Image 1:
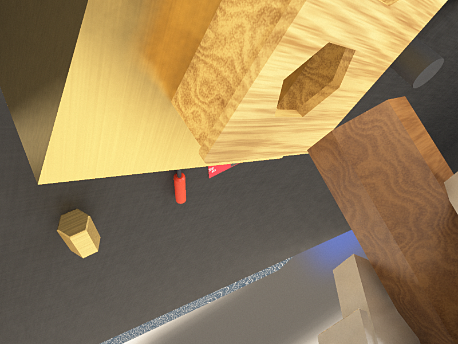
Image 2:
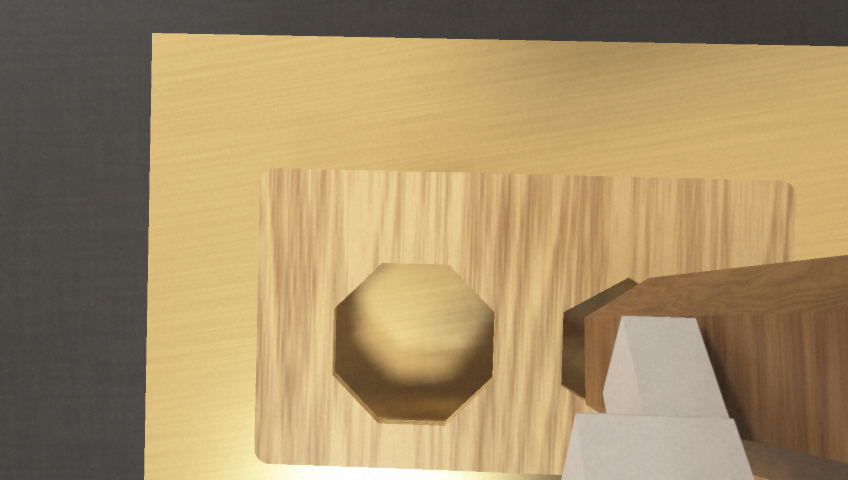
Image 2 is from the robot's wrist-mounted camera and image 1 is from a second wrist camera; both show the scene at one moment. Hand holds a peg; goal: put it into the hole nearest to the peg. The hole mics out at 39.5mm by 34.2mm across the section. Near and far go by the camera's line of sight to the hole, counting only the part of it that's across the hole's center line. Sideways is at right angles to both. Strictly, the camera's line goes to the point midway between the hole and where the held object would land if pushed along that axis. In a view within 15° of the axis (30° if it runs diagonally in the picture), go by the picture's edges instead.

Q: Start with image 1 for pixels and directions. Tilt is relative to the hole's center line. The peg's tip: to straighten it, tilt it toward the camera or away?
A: Away, by 13.2°.
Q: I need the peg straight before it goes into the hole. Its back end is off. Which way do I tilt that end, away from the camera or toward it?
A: Toward the camera.
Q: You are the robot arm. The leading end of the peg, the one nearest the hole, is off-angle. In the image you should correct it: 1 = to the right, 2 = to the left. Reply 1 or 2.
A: 2
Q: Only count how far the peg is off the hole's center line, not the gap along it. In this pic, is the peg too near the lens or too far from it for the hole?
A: Too far
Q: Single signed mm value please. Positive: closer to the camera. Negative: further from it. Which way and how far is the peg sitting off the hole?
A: -1.6
